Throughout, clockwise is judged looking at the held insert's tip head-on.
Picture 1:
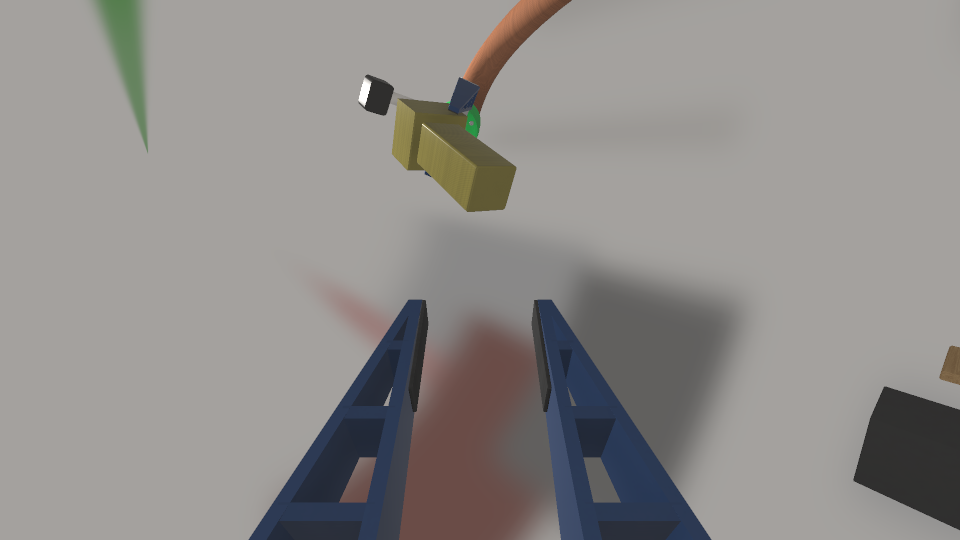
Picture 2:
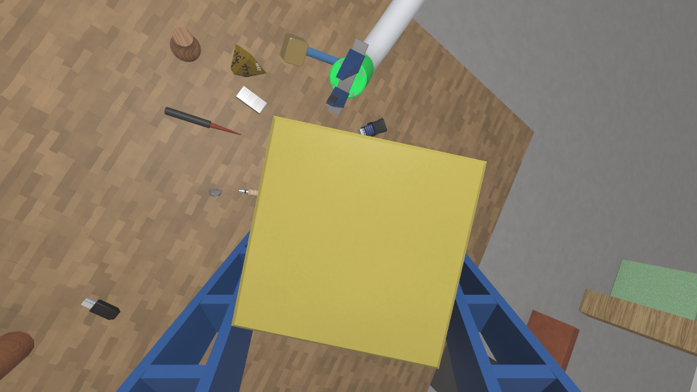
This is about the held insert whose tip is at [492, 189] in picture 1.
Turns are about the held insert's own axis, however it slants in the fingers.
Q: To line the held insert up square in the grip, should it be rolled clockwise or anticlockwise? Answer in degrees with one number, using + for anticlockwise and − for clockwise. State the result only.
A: -12.1

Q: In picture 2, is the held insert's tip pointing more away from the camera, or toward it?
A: away

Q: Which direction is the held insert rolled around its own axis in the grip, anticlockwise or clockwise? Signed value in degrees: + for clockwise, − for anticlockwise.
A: -12.1

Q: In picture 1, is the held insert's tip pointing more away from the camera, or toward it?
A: toward
